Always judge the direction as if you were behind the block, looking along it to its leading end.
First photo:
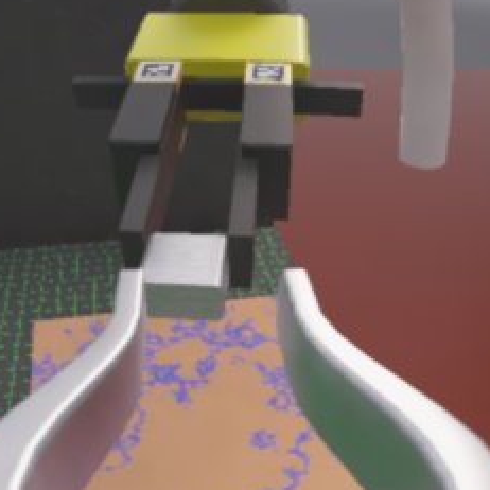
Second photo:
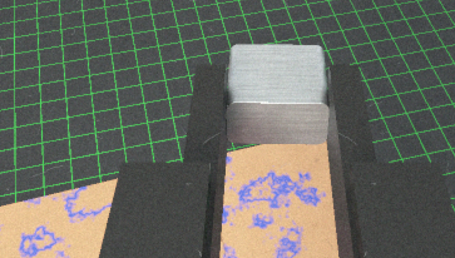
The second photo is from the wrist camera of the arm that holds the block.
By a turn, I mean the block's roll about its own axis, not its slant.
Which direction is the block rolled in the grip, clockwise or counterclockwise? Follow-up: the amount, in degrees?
Clockwise, 1 deg
